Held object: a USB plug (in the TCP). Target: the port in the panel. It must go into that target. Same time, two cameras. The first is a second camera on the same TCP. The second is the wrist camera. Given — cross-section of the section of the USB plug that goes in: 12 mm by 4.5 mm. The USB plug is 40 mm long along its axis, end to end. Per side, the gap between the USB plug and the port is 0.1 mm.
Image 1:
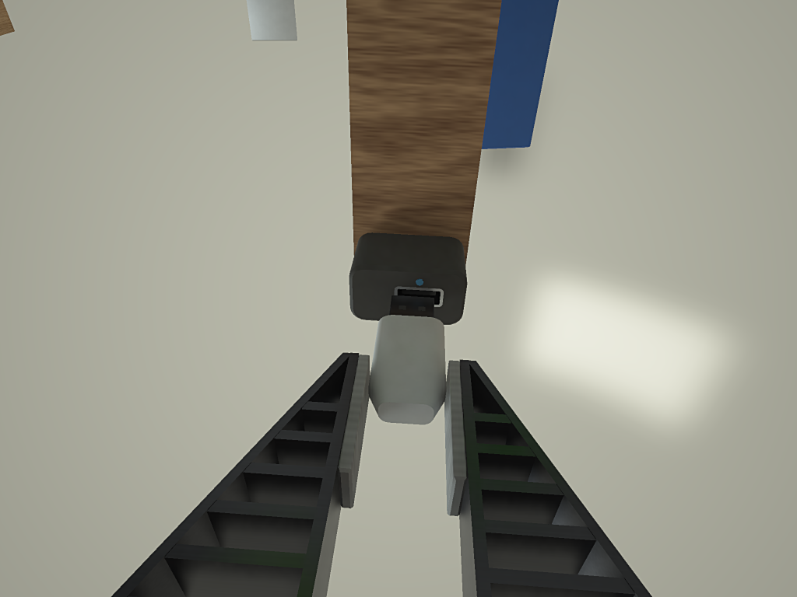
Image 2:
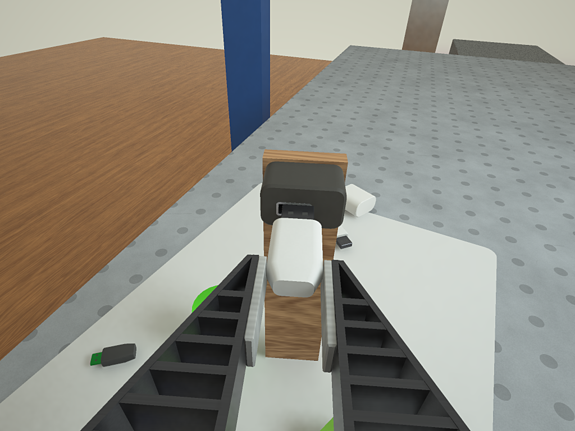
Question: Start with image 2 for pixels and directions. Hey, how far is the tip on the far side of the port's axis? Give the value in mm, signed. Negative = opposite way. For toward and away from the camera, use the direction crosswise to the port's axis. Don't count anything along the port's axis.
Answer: -1.1
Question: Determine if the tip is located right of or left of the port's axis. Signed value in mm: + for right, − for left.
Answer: +1.6
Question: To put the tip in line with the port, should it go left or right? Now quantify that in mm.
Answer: 1.6 mm left
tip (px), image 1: [412, 302]
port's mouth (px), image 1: [418, 296]
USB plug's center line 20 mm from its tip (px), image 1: [409, 349]
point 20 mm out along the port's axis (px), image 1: [416, 343]
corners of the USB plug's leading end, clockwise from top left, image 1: [391, 294], [434, 297], [433, 309], [391, 307]
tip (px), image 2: [298, 209]
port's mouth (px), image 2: [293, 209]
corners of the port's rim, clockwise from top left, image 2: [278, 203], [309, 205], [309, 215], [278, 213]
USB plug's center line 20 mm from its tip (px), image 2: [296, 243]
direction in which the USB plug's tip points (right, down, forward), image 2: [0.06, -0.59, 0.81]
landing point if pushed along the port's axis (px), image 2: [298, 207]
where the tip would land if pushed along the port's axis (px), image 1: [412, 299]
